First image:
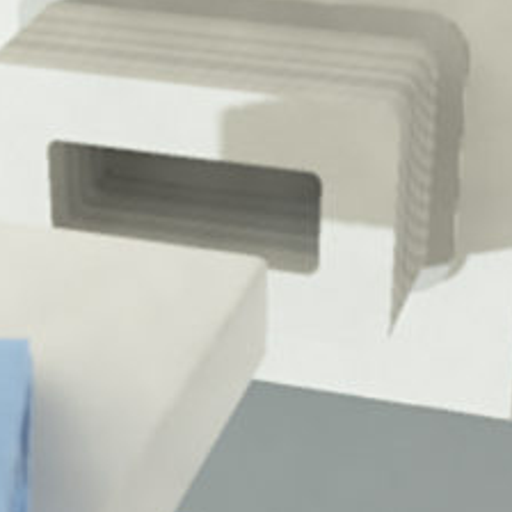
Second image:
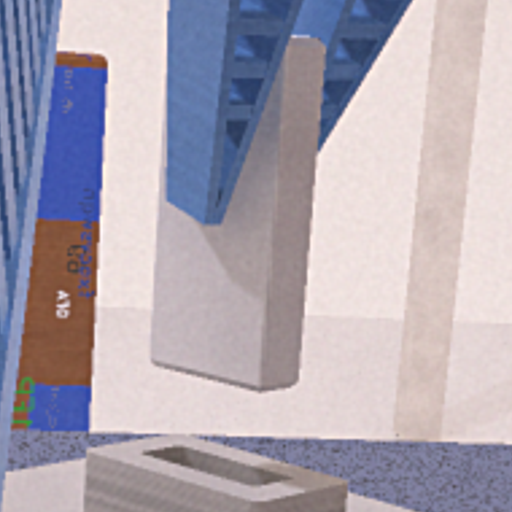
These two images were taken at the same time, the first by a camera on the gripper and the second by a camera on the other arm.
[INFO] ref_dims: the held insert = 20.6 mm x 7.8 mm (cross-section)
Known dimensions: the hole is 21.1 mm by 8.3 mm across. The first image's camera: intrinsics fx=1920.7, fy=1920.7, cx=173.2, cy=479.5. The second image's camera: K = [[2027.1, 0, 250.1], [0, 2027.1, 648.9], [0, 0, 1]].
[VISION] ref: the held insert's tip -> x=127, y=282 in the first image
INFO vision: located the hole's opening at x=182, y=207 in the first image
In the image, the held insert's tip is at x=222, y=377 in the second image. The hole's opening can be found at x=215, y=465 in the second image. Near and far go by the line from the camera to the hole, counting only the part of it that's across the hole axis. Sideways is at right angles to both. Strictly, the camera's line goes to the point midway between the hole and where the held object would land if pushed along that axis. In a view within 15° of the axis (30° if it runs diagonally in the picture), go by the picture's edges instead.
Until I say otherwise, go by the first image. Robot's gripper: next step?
It's lined up and straight, so guide it straight in.
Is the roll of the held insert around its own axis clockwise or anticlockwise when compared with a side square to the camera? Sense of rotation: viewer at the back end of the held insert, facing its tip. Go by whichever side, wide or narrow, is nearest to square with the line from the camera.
Anticlockwise
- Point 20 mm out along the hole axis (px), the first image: x=86, y=336
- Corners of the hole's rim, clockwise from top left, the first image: x=46, y=138, x=322, y=173, x=319, y=277, x=51, y=239
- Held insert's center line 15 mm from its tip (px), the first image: x=46, y=390
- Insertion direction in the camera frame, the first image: [0.32, -0.54, 0.78]
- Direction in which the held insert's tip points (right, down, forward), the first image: [0.32, -0.54, 0.78]
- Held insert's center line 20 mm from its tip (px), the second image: x=232, y=224
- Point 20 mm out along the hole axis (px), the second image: x=226, y=317
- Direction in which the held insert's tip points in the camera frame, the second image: [-0.07, 0.94, 0.32]
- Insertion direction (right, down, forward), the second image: [-0.08, 0.94, 0.33]
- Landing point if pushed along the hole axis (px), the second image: x=215, y=465
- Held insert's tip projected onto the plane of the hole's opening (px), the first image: x=182, y=207
